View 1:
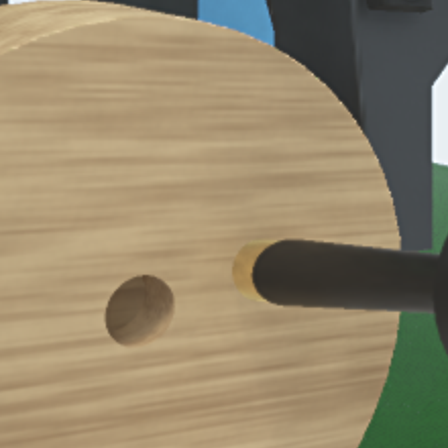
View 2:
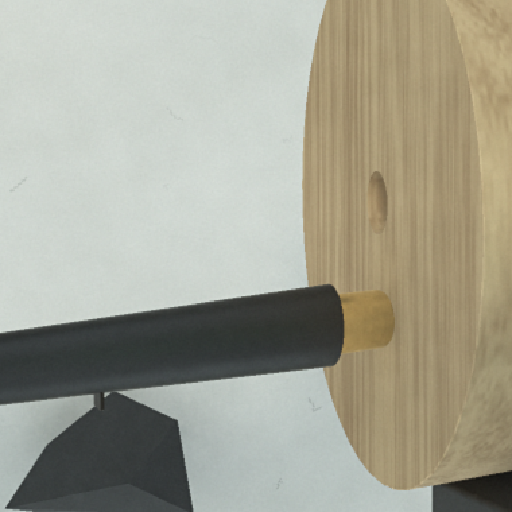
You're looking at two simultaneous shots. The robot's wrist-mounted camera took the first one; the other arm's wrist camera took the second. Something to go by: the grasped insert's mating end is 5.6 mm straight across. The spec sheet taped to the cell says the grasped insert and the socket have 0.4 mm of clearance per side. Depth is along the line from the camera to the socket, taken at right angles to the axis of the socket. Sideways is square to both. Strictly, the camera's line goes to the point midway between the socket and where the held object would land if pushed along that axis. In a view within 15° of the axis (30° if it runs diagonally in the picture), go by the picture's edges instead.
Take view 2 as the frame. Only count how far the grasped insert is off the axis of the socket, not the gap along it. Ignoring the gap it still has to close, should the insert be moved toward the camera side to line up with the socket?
No
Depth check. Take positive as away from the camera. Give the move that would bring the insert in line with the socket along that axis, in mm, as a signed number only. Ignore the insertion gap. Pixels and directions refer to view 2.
+1.1
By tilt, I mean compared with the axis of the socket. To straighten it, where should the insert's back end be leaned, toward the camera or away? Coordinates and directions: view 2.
It should be leaned away from the camera.
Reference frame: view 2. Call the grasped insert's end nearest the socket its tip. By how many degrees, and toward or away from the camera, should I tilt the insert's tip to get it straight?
11 degrees, toward the camera.
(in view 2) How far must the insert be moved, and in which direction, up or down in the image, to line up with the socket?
11.3 mm up
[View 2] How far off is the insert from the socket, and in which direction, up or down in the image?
11.3 mm down
